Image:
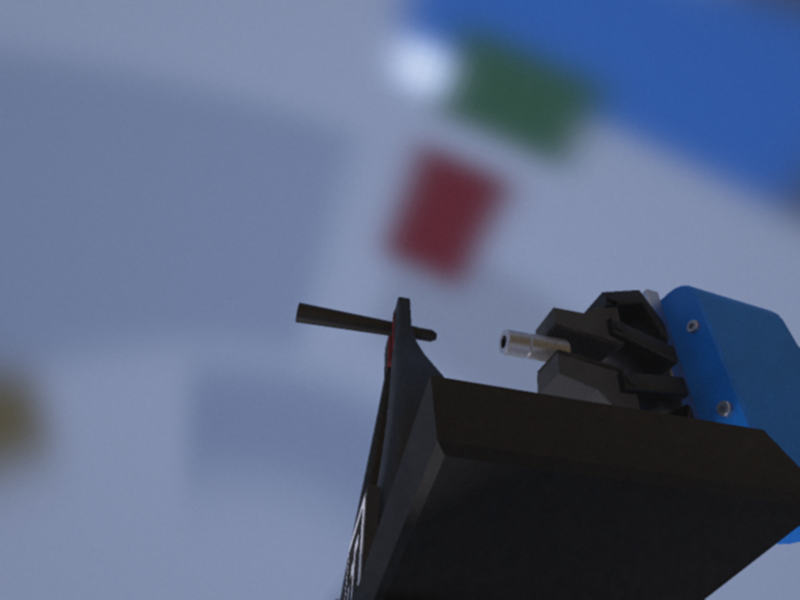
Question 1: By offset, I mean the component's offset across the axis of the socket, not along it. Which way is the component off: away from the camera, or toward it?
toward

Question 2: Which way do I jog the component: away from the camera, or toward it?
away

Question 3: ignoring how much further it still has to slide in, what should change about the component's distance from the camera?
make it farther

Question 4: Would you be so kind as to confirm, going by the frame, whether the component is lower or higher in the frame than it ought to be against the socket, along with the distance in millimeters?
Lower, 2 mm

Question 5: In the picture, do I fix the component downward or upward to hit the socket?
Fix it upward in the picture.
